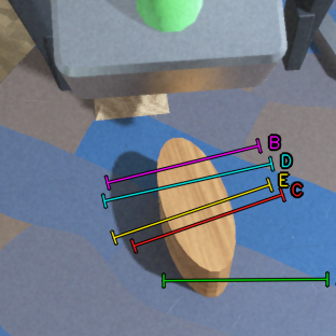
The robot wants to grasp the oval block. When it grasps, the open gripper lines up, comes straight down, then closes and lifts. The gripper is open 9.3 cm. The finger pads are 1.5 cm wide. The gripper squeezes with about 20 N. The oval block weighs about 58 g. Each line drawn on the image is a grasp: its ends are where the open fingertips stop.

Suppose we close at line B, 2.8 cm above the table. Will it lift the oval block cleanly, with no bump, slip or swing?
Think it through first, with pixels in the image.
Open fingertips: (107, 182) and (258, 145)
Way in: clear.
The fingers overlap it by 1.4 cm from their tips.
Width at the pads: 2.9 cm
Once gripped, the pads press on it about 20° from head-on.
Weight: about 58 g
Center of mass: (194, 216), 3.1 cm horizontally from the middle of where it's gripped
The pads can hold that.
Answer: Yes
